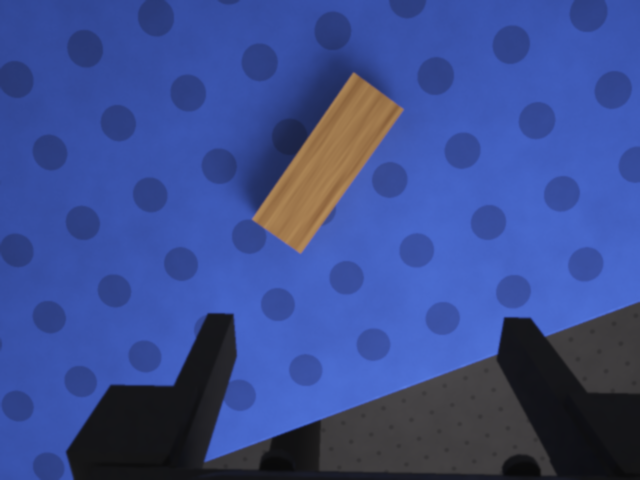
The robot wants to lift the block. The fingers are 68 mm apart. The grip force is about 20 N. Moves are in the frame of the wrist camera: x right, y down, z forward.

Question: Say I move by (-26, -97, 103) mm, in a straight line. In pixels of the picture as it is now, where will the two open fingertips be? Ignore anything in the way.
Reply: (221, 91) and (361, 91)

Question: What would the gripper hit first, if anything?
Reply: Nothing

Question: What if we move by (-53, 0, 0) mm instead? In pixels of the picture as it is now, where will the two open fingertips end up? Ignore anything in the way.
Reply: (31, 333) and (292, 337)

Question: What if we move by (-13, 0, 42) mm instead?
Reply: (221, 309) and (415, 311)

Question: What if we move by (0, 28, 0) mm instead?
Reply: (236, 440) and (499, 446)

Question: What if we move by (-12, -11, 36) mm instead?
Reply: (221, 278) and (422, 280)

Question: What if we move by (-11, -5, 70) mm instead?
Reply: (239, 287) and (404, 289)
